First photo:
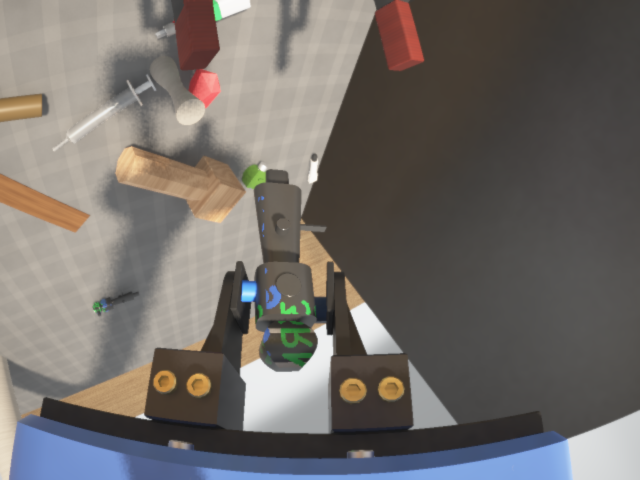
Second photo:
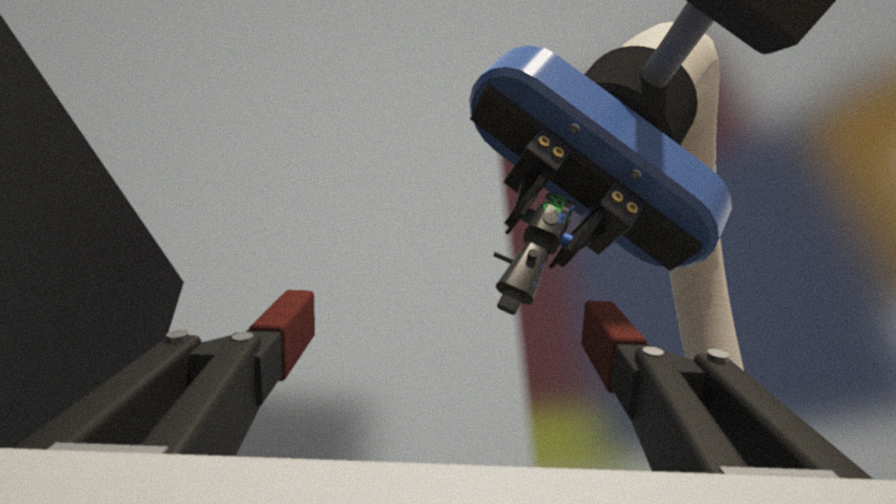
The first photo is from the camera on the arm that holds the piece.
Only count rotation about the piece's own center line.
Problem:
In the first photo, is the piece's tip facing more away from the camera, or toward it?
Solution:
away
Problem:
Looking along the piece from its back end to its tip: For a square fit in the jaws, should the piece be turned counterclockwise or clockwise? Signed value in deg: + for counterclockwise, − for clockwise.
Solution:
15
